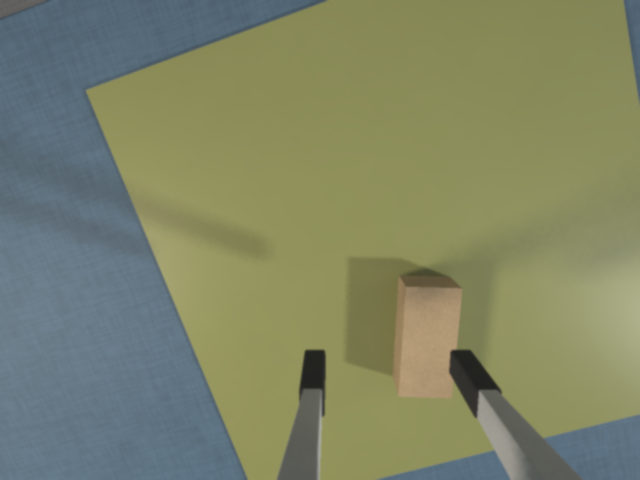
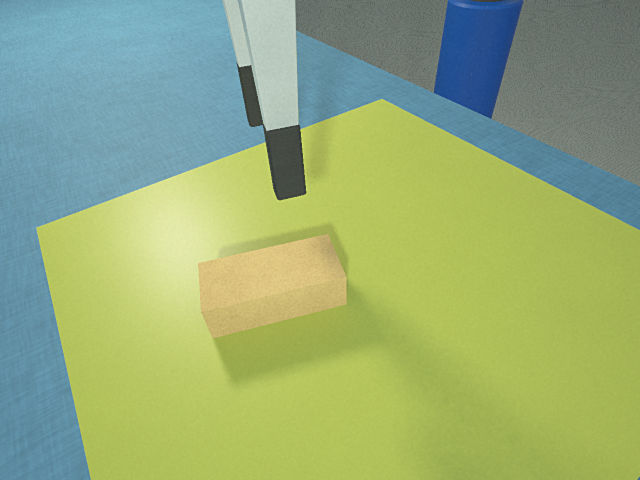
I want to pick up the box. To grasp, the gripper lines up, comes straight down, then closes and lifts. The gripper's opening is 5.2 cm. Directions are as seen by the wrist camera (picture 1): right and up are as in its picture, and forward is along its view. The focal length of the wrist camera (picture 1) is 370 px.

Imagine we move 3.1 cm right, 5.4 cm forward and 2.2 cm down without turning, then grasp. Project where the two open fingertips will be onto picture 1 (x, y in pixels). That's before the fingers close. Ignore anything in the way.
[377, 369] and [469, 369]

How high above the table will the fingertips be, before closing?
1.3 cm

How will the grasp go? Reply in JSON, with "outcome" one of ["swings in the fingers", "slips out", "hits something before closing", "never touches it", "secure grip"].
{"outcome": "secure grip"}

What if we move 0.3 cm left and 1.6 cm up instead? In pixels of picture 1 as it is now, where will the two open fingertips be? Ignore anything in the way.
[319, 324] and [442, 324]

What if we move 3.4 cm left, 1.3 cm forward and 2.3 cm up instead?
[252, 301] and [365, 301]
